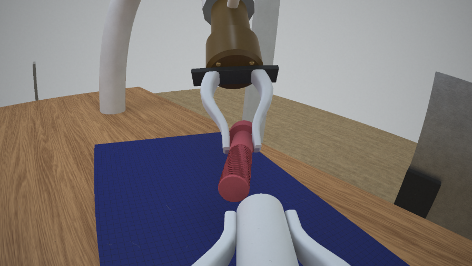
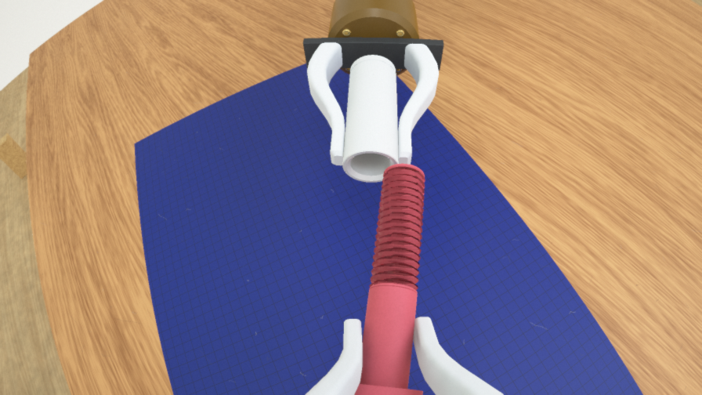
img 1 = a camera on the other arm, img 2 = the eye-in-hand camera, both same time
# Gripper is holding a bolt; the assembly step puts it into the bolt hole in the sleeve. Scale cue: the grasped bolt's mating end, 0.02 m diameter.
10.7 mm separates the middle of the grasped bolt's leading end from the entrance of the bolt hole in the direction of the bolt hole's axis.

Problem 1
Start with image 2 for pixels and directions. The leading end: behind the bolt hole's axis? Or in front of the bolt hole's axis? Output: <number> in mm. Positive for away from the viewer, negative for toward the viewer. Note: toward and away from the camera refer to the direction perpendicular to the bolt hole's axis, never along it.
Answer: -10

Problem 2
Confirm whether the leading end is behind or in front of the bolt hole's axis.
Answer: in front

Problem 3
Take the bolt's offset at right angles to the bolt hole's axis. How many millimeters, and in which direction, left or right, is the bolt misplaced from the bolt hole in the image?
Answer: 16 mm, right

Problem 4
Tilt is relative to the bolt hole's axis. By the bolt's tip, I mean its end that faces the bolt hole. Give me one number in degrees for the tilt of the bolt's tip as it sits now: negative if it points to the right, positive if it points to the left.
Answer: -5°

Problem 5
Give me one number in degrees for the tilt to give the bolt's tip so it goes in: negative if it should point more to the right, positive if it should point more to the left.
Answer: +5°
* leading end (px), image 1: [233, 189]
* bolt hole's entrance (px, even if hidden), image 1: [259, 213]
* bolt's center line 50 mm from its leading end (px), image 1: [239, 158]
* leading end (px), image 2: [404, 174]
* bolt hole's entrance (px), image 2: [370, 167]
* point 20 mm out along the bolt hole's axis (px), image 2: [369, 202]
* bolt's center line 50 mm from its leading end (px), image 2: [394, 277]
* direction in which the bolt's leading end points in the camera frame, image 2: [0.14, -0.86, 0.49]
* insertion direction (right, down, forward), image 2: [0.05, -0.86, 0.50]
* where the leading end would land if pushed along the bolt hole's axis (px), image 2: [403, 156]
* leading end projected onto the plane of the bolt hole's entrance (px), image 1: [233, 198]
